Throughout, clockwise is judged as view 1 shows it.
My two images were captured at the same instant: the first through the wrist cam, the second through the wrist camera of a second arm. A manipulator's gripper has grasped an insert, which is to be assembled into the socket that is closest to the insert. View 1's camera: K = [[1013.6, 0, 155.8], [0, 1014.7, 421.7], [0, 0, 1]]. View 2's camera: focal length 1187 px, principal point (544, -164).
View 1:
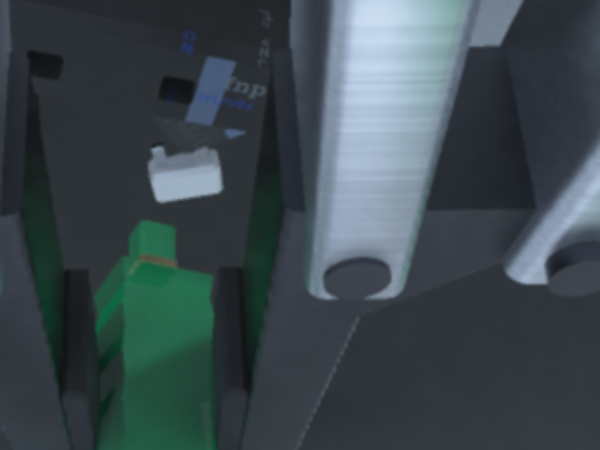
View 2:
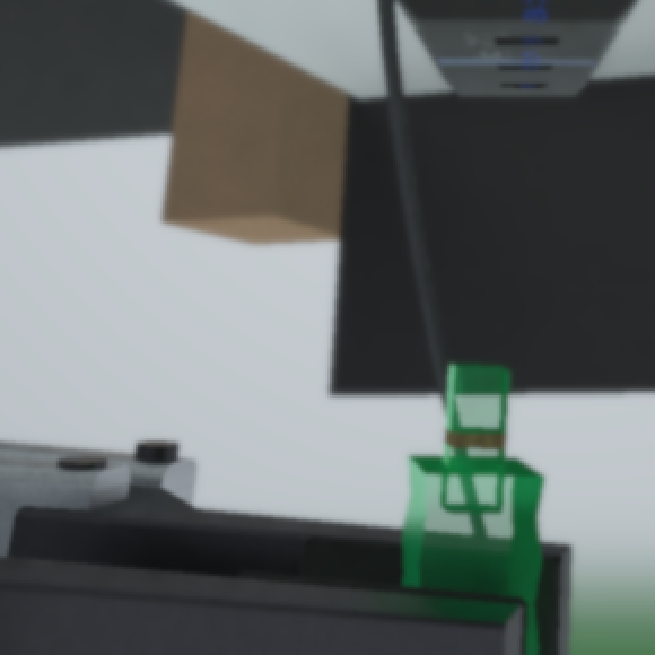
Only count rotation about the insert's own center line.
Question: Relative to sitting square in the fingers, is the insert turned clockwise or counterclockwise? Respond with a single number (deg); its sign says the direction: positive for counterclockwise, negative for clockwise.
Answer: -23
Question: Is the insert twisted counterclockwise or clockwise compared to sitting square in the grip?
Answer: Clockwise
